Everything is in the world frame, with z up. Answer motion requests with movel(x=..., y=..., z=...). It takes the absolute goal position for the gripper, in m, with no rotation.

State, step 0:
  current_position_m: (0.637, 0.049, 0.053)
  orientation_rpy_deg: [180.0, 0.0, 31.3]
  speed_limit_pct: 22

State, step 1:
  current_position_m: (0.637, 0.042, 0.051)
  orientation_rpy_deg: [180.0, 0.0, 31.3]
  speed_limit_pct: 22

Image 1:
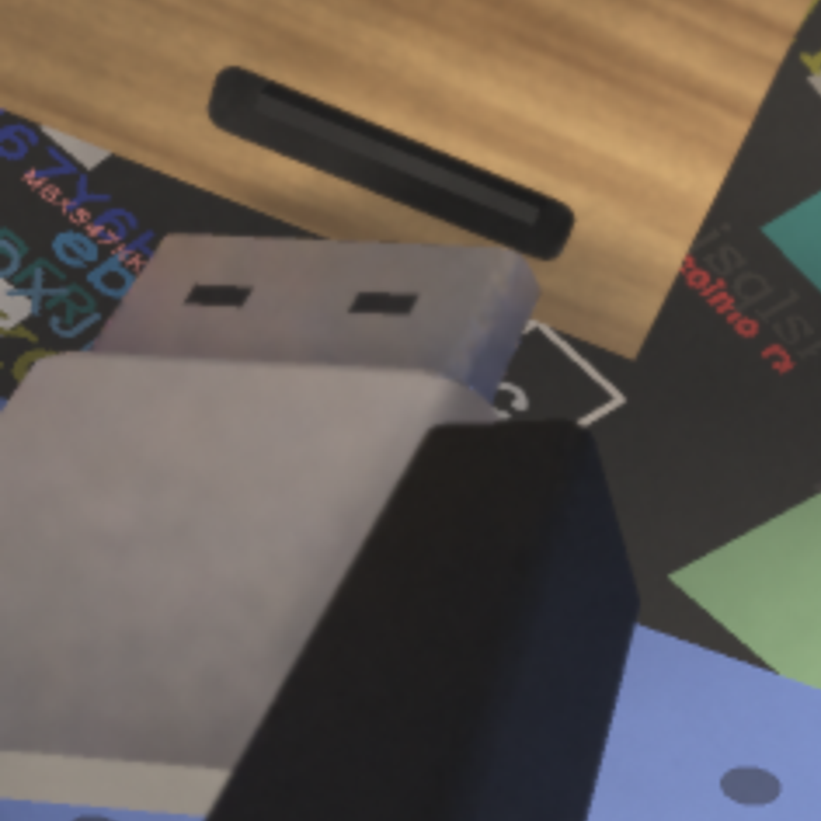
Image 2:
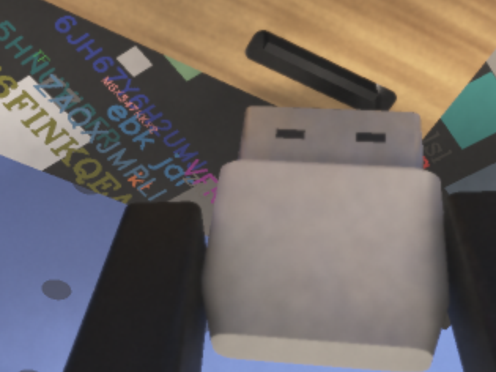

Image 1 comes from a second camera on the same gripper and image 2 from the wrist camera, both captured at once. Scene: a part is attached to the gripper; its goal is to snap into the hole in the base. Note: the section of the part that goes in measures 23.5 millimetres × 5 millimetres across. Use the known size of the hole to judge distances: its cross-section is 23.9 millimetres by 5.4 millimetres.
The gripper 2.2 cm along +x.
movel(x=0.659, y=0.042, z=0.051)

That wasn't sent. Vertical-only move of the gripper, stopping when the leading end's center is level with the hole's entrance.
movel(x=0.637, y=0.042, z=0.042)
